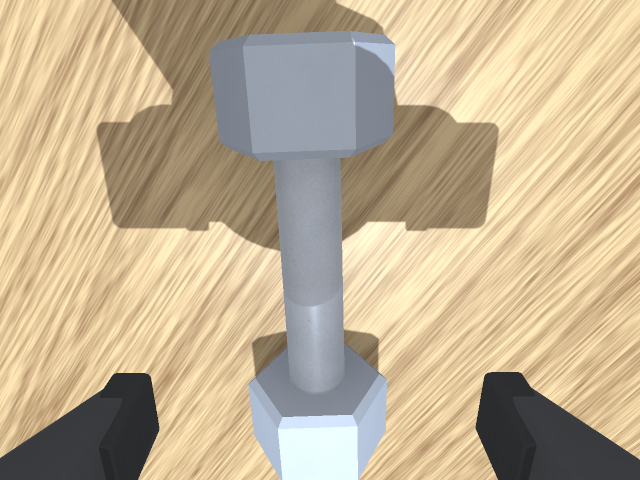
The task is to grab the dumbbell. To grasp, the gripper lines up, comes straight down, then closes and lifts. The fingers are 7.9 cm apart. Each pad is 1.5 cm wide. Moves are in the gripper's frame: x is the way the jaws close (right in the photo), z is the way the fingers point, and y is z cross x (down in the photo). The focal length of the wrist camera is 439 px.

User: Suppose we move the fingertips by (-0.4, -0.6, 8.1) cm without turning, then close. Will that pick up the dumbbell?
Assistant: Yes.

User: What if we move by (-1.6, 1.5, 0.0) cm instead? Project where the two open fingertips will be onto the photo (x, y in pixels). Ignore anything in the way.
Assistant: (102, 449) and (410, 448)

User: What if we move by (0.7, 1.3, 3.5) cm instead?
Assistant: (219, 356) and (459, 356)
